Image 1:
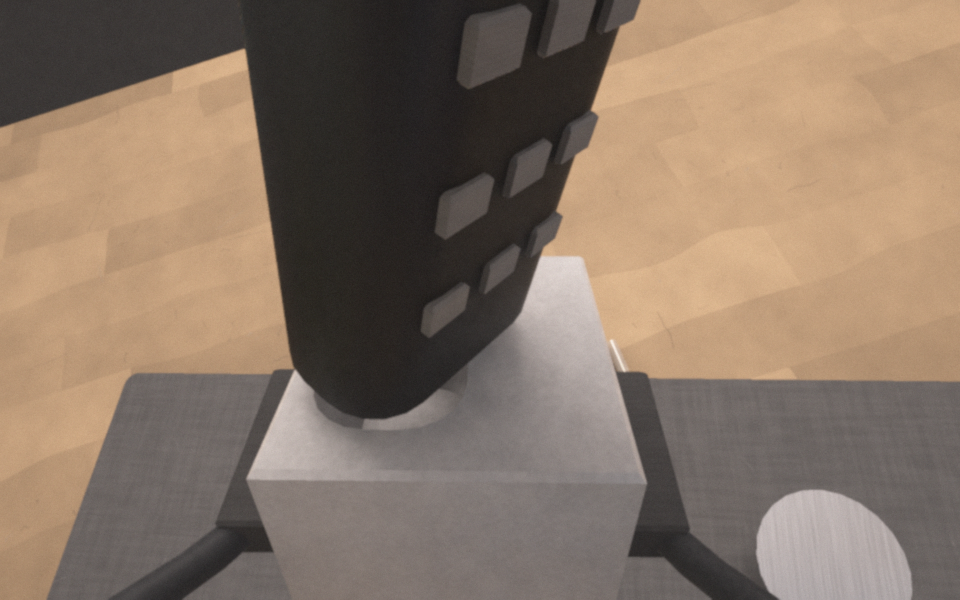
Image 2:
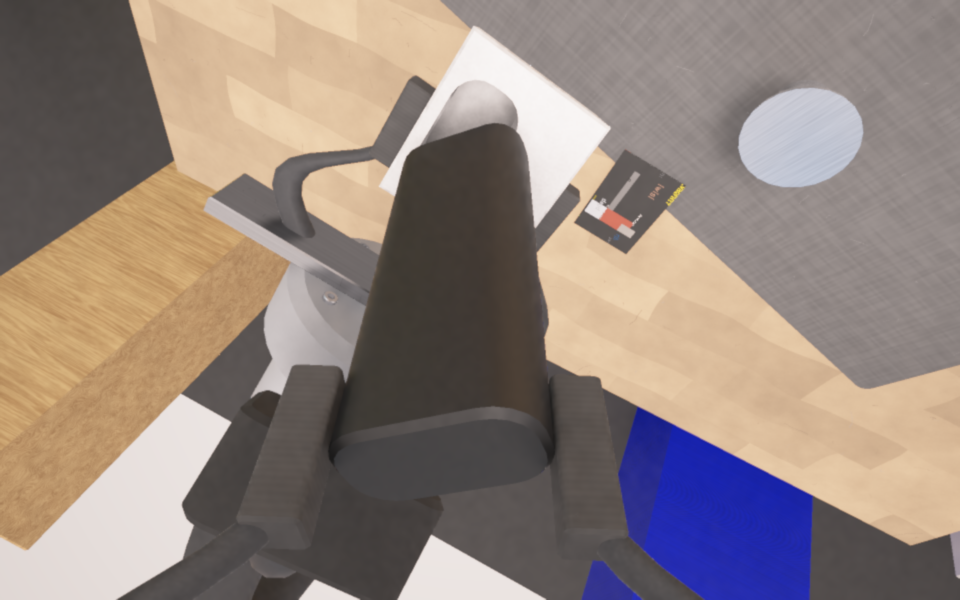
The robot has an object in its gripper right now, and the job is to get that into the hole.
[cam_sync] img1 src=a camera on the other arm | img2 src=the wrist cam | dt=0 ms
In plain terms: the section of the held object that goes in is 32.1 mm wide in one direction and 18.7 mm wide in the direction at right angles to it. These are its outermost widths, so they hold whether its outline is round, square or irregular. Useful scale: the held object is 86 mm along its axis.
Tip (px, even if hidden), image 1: (415, 321)
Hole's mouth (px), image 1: (400, 340)
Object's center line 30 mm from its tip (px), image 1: (443, 107)
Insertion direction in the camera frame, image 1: [0.00, 0.83, 0.56]
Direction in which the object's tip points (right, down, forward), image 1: [-0.17, 0.66, 0.73]
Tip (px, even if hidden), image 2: (465, 165)
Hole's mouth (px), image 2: (464, 144)
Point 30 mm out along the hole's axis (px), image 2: (454, 169)
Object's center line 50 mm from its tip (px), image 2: (454, 294)
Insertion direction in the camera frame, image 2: [0.05, -0.44, 0.90]
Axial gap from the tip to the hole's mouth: 5.7 mm
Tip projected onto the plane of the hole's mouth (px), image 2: (467, 161)
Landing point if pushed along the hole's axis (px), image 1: (418, 355)

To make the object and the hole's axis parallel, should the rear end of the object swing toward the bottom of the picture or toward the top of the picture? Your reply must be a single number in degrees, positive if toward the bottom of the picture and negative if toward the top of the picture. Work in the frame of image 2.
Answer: -16

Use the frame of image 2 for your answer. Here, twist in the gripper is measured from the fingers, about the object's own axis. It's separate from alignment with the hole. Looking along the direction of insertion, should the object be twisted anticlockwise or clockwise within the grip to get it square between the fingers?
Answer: clockwise

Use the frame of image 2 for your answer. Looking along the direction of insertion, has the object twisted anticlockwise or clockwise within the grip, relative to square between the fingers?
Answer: anticlockwise

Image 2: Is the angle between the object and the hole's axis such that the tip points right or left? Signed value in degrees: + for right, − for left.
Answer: -1

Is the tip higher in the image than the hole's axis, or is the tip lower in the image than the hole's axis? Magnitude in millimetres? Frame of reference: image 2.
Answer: Lower, 4.2 mm

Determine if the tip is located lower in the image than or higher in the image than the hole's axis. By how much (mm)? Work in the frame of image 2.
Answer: Lower, 4.2 mm

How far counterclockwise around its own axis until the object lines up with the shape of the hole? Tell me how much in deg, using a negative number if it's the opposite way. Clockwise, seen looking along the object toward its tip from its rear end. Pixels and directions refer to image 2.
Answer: 38

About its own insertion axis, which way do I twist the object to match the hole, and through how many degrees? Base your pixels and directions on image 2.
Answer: Counterclockwise, through 38 degrees.

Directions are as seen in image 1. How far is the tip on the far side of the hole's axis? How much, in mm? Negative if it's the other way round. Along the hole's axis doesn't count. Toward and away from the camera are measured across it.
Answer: -3.6
